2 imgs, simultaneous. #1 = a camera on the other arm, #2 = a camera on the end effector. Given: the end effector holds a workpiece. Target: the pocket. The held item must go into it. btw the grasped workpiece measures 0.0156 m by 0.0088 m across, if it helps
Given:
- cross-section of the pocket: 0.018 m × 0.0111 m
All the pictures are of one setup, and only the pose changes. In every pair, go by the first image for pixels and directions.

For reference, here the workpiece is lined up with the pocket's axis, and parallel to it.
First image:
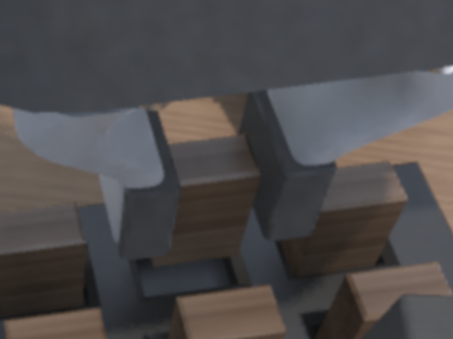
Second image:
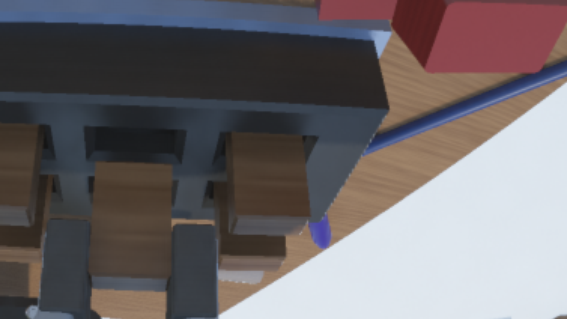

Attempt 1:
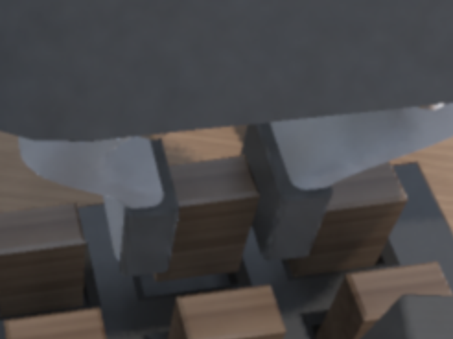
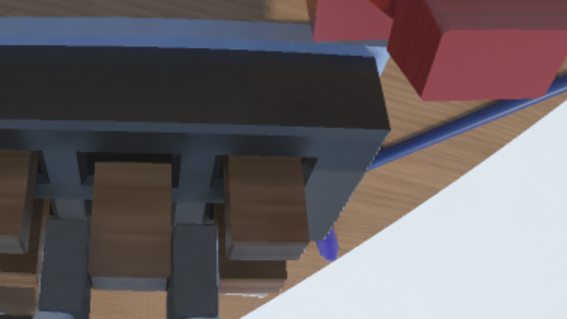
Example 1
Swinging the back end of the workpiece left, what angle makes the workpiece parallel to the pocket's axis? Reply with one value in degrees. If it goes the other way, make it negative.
0
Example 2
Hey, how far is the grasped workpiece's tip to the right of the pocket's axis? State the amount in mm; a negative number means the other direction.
+1
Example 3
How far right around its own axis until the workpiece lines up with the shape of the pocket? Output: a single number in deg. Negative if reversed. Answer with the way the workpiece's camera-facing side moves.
0
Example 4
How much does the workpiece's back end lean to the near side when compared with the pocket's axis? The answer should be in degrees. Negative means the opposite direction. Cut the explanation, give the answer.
0
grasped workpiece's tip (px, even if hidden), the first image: (190, 258)
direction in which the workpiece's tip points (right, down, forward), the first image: [0.04, 0.59, 0.81]

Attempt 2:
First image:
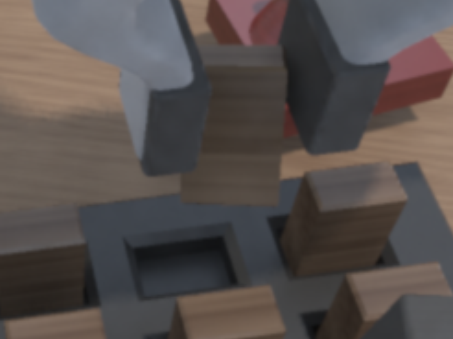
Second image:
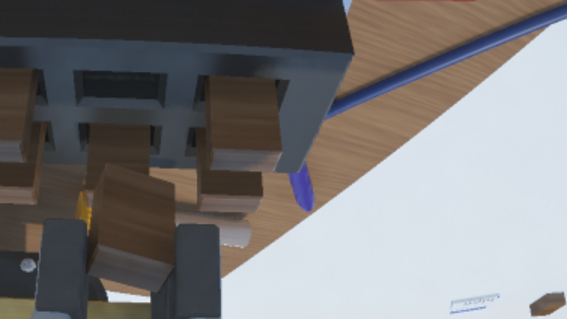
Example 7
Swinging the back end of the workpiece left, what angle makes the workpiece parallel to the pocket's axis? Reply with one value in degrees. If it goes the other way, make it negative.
-9
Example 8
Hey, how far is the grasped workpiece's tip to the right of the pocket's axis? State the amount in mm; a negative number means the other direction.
+5
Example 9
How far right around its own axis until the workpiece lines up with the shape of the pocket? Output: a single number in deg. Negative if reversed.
+18
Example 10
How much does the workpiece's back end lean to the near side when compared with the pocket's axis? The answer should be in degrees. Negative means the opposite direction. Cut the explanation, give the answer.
-19
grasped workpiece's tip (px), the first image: (229, 192)
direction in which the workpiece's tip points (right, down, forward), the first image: [0.09, 0.84, 0.54]

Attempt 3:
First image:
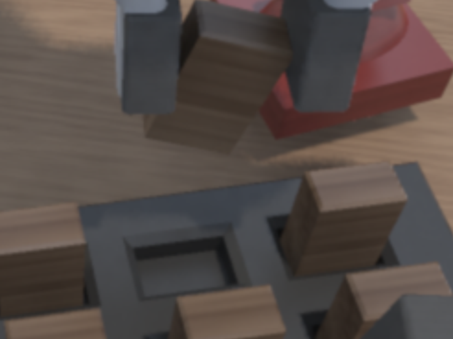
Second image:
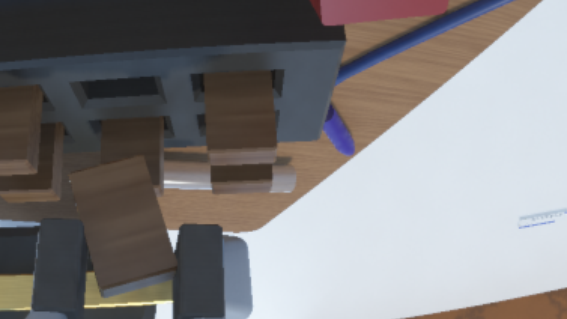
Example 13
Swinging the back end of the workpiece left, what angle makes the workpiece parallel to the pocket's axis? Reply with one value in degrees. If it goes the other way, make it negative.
+15
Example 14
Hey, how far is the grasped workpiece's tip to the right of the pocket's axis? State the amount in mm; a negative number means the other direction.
-5
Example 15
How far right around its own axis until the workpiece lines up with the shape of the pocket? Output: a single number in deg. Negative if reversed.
+10
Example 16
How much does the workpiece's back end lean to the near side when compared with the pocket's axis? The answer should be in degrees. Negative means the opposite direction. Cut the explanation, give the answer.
-7
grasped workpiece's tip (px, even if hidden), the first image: (183, 130)
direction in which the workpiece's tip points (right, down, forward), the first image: [-0.25, 0.61, 0.76]
